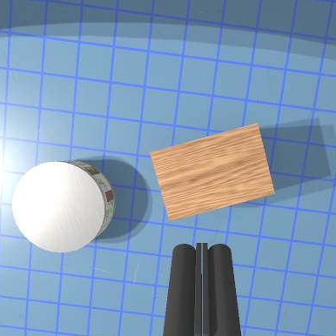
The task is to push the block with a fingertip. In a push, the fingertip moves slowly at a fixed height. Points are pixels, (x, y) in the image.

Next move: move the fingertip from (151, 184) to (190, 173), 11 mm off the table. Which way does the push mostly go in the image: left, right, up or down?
right

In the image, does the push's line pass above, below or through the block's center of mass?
Through it

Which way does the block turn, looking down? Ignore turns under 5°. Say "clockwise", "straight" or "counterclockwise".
straight
